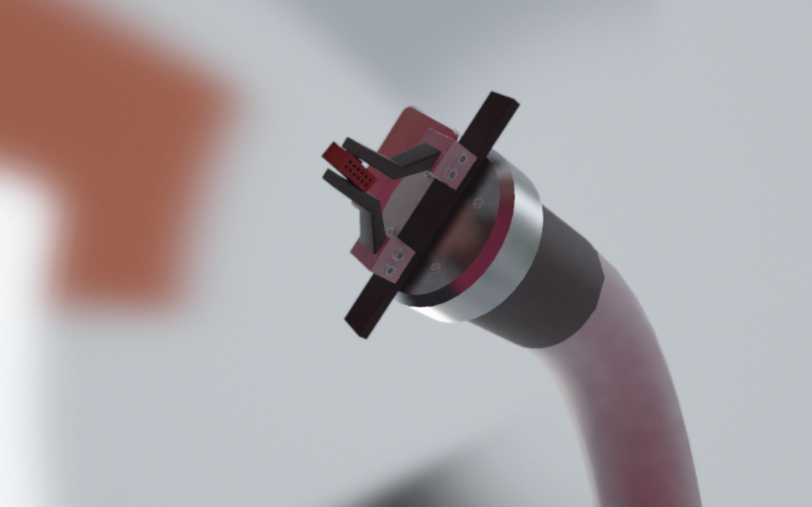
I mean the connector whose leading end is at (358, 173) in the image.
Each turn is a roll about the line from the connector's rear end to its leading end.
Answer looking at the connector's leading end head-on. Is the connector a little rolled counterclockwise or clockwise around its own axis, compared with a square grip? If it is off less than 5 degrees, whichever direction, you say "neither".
clockwise
